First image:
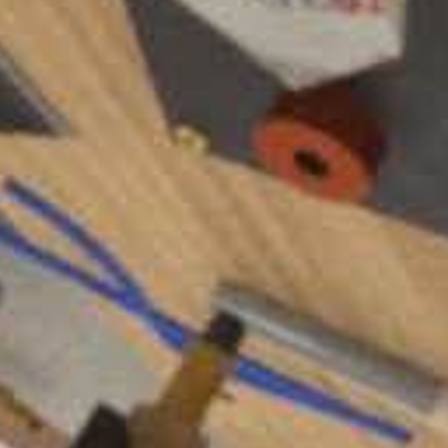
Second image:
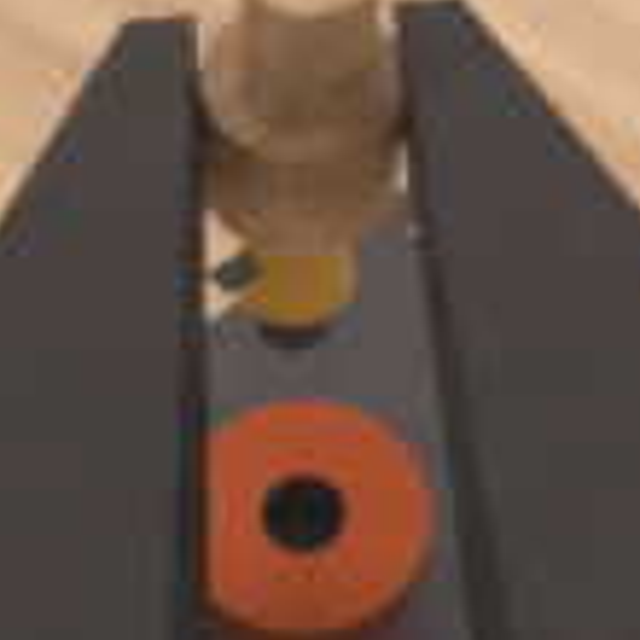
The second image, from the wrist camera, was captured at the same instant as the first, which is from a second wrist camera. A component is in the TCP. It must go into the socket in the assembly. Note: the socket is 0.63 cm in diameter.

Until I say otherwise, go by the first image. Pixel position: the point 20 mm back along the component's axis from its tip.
(162, 442)
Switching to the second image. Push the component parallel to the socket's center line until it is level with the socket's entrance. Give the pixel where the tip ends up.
(285, 489)
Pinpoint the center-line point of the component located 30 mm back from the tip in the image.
(305, 45)
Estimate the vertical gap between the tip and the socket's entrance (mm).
26 mm
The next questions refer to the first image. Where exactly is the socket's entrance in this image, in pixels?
(311, 163)
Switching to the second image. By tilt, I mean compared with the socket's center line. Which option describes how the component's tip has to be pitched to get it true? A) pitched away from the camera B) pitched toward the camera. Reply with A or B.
A
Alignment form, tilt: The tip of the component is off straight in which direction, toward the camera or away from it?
The tip is off straight by 3° toward the camera.
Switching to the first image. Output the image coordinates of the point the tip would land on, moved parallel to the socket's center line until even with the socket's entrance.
(312, 173)
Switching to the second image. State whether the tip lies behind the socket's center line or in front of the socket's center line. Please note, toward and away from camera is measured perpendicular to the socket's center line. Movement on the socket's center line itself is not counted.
Behind
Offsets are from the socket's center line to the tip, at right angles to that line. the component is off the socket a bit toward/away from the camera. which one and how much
away, 2 mm
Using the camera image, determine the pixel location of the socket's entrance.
(304, 513)
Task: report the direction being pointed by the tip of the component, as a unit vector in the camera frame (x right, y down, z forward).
[-0.13, 0.61, 0.78]
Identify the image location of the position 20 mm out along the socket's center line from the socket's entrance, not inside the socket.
(310, 389)
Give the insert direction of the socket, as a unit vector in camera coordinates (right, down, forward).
[-0.12, 0.57, 0.81]
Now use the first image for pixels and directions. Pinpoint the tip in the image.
(232, 319)
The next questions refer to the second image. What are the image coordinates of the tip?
(291, 321)
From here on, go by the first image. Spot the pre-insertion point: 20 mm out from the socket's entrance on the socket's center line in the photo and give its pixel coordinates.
(249, 277)
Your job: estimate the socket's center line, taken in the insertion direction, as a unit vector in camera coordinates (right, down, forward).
[0.43, -0.85, 0.29]
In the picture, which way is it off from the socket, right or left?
right
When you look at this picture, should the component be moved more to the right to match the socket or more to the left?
left
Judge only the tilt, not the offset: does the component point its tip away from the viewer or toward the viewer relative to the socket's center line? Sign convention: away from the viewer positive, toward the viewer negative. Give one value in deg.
-3
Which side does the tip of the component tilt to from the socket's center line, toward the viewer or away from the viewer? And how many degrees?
Toward, 3°
